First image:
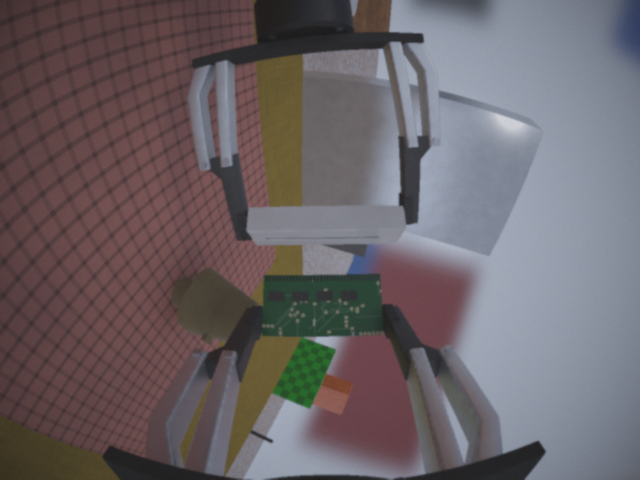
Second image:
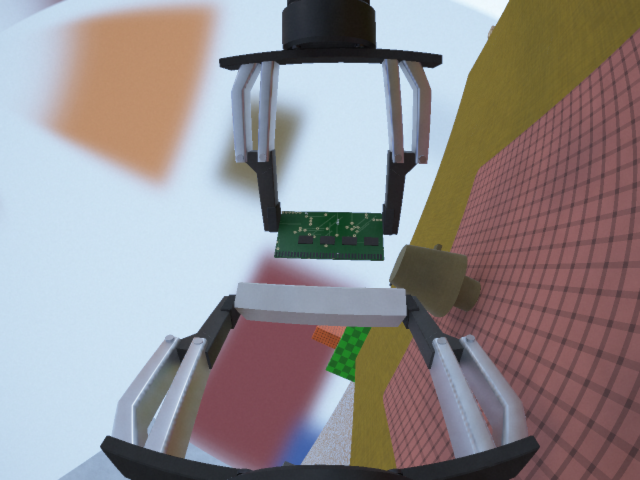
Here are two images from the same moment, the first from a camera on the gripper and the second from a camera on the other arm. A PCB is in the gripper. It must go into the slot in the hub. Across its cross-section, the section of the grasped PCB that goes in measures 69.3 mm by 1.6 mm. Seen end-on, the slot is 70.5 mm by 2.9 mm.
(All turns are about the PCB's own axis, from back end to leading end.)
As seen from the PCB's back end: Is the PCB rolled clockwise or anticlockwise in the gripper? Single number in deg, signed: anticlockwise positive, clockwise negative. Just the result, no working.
0
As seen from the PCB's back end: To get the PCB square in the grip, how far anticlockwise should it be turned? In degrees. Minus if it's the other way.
0
